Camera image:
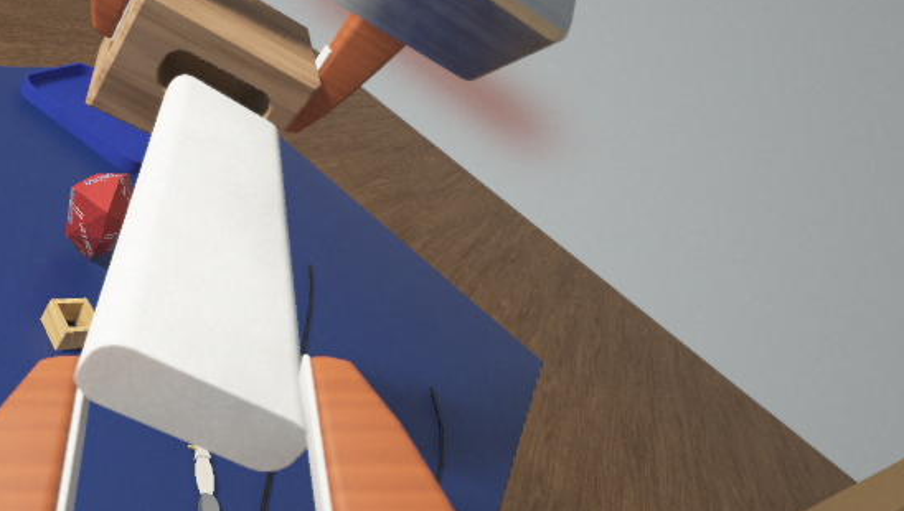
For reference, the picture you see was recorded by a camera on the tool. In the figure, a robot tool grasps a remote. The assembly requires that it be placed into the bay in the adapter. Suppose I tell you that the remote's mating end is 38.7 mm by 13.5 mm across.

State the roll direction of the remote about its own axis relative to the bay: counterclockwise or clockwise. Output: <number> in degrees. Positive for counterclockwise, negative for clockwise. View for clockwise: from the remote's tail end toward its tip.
0
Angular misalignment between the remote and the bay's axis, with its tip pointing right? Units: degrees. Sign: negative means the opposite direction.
2
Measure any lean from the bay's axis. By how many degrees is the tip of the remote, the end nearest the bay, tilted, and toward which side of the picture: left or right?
2° to the right
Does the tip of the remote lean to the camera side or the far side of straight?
It leans to the far side, by 11°.
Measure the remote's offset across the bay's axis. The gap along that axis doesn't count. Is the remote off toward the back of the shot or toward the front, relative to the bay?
Toward the front
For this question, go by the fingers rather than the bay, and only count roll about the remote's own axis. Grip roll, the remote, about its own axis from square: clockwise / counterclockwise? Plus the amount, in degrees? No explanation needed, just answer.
29 deg clockwise
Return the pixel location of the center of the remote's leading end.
(222, 117)
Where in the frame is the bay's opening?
(214, 91)
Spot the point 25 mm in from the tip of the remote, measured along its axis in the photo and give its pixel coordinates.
(219, 149)
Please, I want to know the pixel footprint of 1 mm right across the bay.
2.9
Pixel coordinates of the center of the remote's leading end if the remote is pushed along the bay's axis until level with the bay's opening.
(221, 81)
